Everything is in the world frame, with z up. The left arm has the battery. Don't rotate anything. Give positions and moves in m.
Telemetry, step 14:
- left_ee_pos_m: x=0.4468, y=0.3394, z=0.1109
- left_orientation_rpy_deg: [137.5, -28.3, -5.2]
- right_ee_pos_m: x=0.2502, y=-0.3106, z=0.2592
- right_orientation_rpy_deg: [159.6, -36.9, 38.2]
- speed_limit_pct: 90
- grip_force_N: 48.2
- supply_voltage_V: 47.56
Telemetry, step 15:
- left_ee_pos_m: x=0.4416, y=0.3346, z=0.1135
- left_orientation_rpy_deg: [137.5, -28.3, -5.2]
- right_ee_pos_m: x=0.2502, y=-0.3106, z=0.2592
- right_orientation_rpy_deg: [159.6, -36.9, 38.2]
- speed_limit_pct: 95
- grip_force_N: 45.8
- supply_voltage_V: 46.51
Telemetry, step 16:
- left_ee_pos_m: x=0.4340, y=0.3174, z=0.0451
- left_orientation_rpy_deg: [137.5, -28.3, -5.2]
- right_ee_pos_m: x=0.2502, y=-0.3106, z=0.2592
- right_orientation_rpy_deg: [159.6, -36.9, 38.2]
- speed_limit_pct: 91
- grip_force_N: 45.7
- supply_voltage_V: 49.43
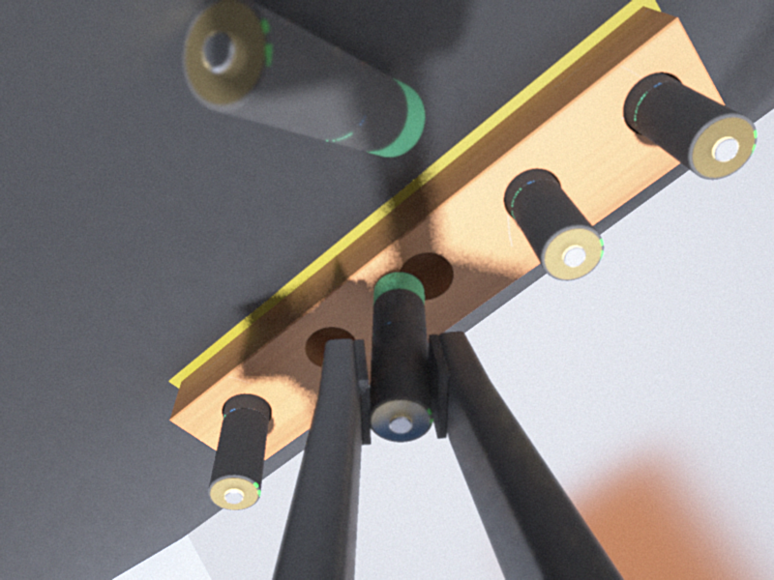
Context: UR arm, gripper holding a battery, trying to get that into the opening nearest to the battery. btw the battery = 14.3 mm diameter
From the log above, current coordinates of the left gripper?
x=0.4340, y=0.3174, z=0.0451
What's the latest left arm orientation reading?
[137.5, -28.3, -5.2]
